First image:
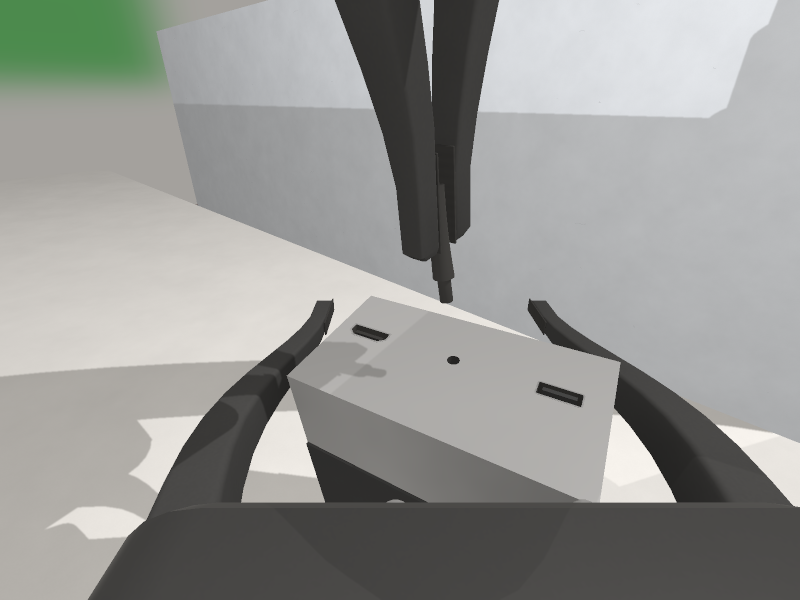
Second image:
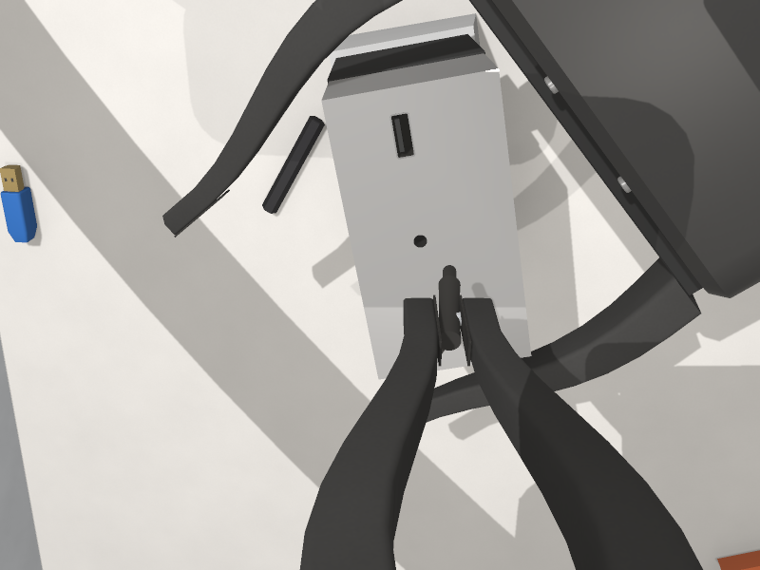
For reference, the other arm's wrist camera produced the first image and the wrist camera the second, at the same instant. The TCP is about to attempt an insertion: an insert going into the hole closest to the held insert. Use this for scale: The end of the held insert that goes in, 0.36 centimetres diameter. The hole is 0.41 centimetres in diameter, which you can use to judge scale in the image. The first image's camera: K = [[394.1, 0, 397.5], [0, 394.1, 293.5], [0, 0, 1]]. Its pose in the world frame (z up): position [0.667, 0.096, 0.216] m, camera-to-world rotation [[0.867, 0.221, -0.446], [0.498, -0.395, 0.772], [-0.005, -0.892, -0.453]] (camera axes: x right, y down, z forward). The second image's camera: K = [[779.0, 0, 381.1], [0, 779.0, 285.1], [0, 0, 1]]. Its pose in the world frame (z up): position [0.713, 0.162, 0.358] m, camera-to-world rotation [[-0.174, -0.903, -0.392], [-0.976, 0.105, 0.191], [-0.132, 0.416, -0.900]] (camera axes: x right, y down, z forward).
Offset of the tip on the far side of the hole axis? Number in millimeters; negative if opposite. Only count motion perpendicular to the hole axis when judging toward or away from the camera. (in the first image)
-6.5
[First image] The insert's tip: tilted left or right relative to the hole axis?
right
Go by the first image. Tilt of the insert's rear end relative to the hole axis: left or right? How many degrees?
6° left
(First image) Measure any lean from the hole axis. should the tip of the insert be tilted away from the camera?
yes
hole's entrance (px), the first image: (453, 360)
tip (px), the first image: (446, 300)
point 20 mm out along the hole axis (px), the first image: (453, 310)
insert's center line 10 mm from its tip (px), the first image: (442, 266)
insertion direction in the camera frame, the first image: [0.07, 0.83, 0.55]
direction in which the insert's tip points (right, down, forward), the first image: [0.16, 0.91, 0.39]
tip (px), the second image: (449, 270)
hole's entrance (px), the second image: (420, 241)
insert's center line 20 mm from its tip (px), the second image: (449, 314)
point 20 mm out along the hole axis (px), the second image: (423, 266)
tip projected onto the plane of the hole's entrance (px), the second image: (442, 235)
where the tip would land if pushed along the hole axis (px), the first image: (446, 374)
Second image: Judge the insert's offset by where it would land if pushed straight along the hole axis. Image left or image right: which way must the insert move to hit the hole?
Image left
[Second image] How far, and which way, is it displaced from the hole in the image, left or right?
6.8 mm right
